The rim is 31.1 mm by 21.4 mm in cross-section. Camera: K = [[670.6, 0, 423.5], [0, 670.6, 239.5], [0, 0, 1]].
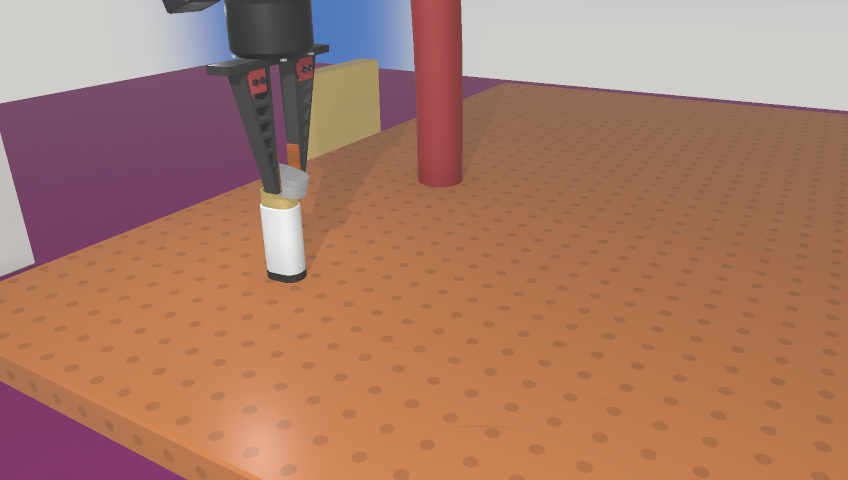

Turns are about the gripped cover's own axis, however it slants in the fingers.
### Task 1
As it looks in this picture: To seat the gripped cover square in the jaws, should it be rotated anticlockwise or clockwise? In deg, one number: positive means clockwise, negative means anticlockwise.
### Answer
3.8

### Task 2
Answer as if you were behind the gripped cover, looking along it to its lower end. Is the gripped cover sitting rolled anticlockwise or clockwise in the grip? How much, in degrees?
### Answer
anticlockwise, 3.8°

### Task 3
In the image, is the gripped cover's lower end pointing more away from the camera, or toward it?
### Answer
away
